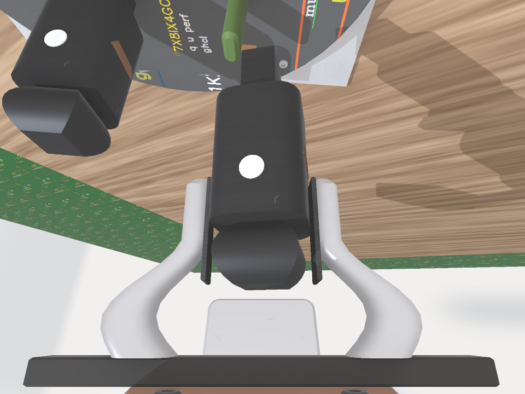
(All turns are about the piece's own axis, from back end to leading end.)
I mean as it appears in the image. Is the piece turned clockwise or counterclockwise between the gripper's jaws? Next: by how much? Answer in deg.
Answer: 11 deg counterclockwise
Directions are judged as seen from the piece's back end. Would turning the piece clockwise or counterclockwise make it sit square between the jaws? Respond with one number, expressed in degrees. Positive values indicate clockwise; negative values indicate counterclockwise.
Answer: +11
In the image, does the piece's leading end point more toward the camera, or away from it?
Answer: Away
